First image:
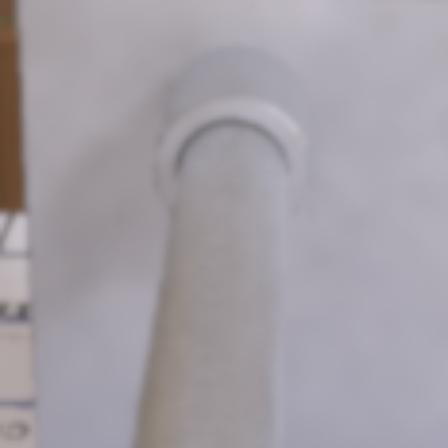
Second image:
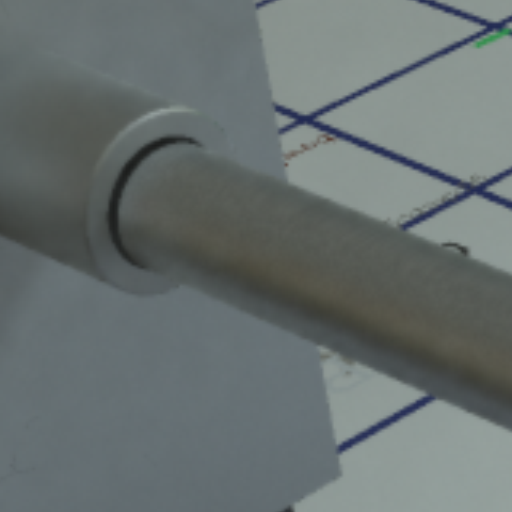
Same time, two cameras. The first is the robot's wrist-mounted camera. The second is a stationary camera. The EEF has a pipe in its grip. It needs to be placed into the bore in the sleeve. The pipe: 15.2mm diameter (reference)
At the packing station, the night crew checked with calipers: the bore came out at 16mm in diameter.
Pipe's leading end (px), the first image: (232, 175)
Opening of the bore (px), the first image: (231, 171)
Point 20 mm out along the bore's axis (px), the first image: (226, 220)
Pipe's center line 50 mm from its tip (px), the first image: (219, 315)
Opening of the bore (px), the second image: (165, 203)
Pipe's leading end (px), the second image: (172, 207)
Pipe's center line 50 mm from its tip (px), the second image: (470, 334)
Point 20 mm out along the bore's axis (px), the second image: (278, 251)
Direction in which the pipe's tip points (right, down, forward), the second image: [-0.76, -0.30, 0.58]
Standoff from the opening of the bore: 1.0 mm
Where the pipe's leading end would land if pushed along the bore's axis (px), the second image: (166, 204)
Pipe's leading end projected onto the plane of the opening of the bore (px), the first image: (233, 172)
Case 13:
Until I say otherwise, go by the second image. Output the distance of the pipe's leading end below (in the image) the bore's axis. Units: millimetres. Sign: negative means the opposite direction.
0.1
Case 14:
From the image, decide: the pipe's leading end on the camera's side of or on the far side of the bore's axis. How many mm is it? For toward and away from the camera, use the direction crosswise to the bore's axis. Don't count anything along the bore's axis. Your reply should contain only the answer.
Far side, 0.3 mm
